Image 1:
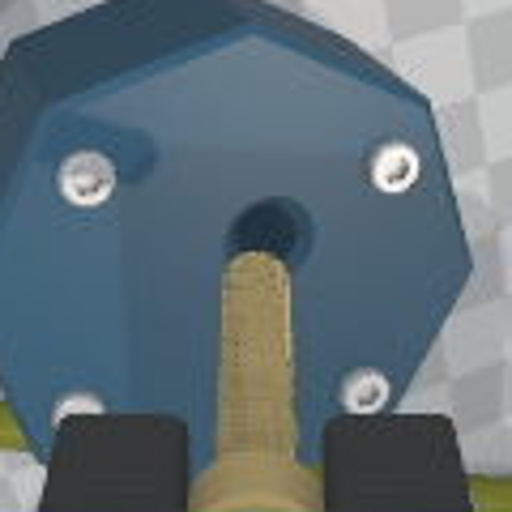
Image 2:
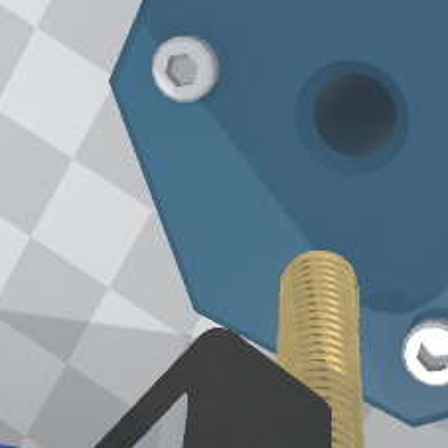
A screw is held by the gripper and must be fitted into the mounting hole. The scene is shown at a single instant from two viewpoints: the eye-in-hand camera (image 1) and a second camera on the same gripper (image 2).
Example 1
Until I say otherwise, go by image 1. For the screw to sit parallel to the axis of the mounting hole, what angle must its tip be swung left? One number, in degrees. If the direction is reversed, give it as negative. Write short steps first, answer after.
Tip at (256, 279)
30 mm back along its center line: (256, 471)
If it were straight, that would be at (383, 456)
The difference has a component of 122.6 px left
At about 13.42 px/mm, that's 122.6 / 13.42 = 9.1 mm
Its back end leans asin(9.1 / 30) = 18° that way, so its tip points right
So: 18
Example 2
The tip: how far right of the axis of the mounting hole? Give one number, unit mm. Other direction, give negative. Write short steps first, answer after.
Tip at (256, 279), mounting hole at (269, 240)
Gap along the axis ≈ 19.1 mm
Pushed straight in, it lands at (199, 200)
Its miss has a component of 70.4 px left
Scale that way ≈ 9.26 px/mm
Offset = 70.4 / 9.26 = 7.6 mm
So: -7.6
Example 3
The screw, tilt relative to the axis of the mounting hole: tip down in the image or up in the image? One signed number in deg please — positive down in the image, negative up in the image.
0
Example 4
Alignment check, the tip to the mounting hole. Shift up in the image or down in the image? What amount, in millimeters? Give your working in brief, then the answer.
Tip at (256, 279), mounting hole at (269, 240)
Gap along the axis ≈ 19.1 mm
Pushed straight in, it lands at (199, 200)
Its miss has a component of 49.3 px up in the image
Scale that way ≈ 8.76 px/mm
Offset = 49.3 / 8.76 = 5.6 mm
So: 5.6 mm down
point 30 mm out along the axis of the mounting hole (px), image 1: (377, 378)
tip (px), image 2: (319, 283)
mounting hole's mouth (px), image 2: (351, 117)
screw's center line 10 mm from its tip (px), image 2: (318, 349)
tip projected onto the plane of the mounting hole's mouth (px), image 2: (371, 223)
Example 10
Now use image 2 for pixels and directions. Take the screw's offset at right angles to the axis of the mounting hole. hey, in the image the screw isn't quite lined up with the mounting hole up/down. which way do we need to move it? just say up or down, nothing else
up
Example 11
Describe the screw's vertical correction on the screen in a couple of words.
Move it up
